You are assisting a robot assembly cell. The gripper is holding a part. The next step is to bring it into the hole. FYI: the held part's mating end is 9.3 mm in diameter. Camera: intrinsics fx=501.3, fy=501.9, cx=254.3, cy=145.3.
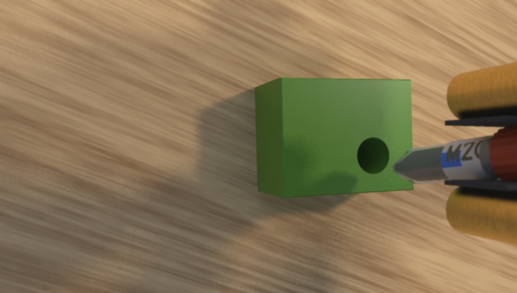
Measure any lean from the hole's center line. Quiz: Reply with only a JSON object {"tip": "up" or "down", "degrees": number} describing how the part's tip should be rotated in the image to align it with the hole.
{"tip": "up", "degrees": 7}
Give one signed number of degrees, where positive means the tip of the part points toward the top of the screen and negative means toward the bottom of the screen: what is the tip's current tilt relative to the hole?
-7
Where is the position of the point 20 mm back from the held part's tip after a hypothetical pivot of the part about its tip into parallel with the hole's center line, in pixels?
(443, 171)
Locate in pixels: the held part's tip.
(395, 168)
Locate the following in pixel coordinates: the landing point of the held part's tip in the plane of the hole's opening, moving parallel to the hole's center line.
(376, 167)
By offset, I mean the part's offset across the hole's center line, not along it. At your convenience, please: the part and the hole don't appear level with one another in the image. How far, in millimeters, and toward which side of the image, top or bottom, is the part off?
Toward the bottom, 3 mm
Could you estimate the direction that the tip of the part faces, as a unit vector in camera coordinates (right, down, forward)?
[-0.40, 0.12, 0.91]
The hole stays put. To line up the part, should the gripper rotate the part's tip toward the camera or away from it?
Rotate the tip 6° away from the camera.
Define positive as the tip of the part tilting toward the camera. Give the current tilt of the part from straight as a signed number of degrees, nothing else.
6
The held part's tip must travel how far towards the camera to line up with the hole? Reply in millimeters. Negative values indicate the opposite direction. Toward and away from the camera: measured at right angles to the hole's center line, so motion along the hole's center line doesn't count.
1
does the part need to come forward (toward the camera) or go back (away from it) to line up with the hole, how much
forward, 1 mm
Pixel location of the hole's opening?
(373, 155)
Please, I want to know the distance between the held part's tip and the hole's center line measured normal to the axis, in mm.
4
